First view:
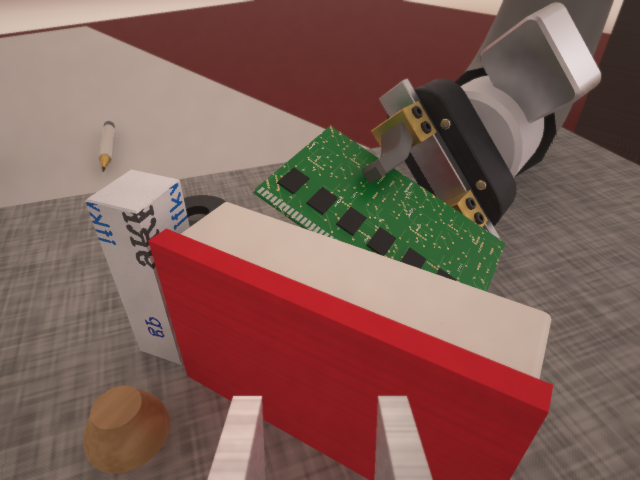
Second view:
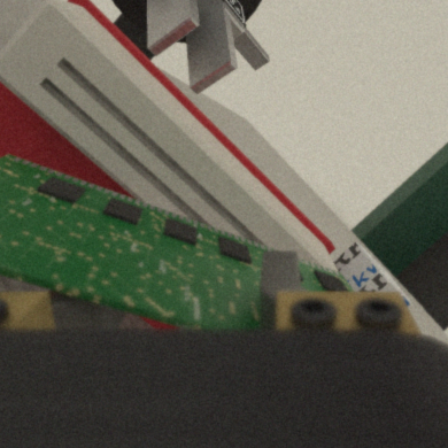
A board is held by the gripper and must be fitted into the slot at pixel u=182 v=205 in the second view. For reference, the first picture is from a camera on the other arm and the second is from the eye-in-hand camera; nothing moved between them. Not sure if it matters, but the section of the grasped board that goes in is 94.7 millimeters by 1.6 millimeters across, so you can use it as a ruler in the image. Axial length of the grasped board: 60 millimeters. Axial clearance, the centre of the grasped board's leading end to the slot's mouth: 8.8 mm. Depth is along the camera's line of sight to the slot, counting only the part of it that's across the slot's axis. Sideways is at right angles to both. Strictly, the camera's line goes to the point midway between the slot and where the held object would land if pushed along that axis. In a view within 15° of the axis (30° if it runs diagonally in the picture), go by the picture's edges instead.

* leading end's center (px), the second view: [189, 221]
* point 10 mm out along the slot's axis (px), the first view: [365, 266]
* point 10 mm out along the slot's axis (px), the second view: [180, 216]
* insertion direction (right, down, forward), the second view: [-0.12, -0.36, 0.93]
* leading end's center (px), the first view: [356, 264]
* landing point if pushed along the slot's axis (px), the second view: [191, 211]

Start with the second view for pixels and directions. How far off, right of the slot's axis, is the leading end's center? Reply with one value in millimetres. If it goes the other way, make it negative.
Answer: 3
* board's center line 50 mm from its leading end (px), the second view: [188, 298]
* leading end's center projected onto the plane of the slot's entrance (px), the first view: [345, 279]

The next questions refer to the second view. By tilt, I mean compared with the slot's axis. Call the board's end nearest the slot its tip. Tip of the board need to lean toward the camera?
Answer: Yes

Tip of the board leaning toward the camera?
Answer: No
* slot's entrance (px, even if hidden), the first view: [352, 283]
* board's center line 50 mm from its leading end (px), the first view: [406, 195]

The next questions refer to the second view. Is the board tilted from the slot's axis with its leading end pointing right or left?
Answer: left

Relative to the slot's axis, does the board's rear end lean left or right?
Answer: right

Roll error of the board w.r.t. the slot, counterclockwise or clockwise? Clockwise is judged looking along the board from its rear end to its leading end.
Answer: counterclockwise

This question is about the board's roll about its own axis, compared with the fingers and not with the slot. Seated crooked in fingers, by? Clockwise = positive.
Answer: +23.5°

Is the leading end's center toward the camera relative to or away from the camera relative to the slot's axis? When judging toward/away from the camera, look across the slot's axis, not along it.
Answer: away

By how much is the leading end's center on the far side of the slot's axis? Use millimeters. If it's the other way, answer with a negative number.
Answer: 1

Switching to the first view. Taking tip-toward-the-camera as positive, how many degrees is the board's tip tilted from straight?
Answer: -3.4 degrees

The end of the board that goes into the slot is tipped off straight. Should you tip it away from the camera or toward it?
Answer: toward
